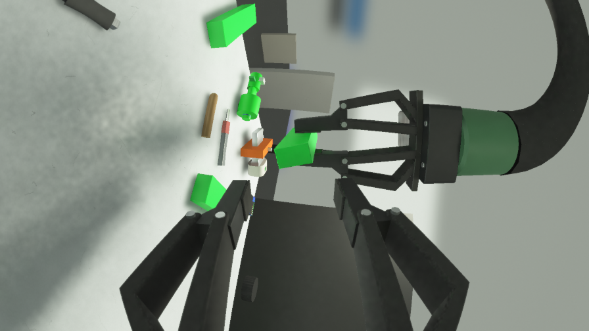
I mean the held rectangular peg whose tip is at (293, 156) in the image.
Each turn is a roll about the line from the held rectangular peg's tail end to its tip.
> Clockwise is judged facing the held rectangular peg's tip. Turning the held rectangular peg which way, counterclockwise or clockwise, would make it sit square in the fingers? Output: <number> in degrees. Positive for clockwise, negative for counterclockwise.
+9
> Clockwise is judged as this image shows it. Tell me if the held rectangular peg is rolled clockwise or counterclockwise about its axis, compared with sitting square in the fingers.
Counterclockwise
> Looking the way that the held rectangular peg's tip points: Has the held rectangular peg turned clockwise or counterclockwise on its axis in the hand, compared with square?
Clockwise
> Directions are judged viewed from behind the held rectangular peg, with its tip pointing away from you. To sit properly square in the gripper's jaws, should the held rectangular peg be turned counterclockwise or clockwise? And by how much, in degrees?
Counterclockwise, 9°
